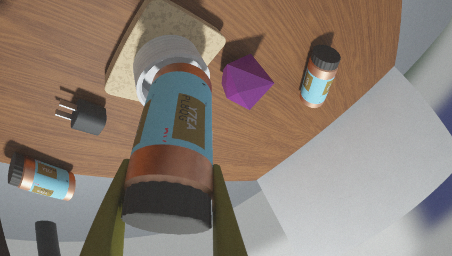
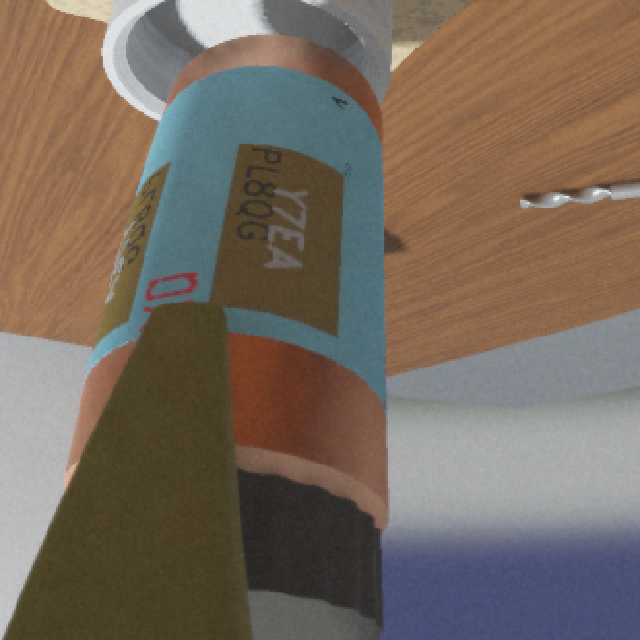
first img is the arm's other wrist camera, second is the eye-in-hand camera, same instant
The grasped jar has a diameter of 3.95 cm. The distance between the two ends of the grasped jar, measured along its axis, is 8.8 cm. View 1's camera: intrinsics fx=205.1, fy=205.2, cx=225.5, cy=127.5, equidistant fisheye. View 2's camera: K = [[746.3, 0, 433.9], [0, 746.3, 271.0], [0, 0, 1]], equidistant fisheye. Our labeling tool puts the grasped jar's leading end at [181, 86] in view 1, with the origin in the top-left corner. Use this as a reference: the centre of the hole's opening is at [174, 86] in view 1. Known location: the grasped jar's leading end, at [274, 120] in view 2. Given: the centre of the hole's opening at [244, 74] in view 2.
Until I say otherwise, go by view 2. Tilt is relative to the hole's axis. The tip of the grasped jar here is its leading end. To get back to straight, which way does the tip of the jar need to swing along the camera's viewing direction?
Toward the camera
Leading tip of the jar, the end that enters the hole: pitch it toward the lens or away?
Toward the lens
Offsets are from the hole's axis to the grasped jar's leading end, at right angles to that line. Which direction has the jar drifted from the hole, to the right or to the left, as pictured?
It has drifted to the right.
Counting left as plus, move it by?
6.4 mm
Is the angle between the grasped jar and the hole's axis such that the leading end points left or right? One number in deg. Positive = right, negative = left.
3
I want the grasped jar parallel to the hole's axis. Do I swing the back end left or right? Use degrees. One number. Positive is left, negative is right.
-3
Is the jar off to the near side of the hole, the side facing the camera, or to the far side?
far
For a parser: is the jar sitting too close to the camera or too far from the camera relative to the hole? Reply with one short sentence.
It is too far from the camera.
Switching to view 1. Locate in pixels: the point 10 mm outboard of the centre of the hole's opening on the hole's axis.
[177, 95]
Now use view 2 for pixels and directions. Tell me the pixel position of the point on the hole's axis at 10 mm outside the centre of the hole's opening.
[238, 121]
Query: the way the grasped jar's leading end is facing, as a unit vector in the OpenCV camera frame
[-0.05, -0.76, 0.64]
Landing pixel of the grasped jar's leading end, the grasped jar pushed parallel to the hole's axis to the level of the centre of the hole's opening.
[278, 83]
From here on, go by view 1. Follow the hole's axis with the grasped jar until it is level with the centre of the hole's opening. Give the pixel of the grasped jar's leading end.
[178, 79]
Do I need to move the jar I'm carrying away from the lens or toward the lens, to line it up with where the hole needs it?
I need to move it away from the lens.
